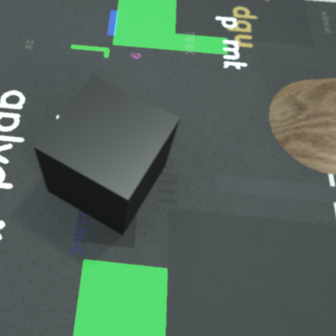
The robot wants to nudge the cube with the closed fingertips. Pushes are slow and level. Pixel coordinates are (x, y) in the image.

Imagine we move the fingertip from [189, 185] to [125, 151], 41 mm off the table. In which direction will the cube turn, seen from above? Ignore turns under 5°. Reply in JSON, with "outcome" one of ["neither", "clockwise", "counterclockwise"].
{"outcome": "neither"}
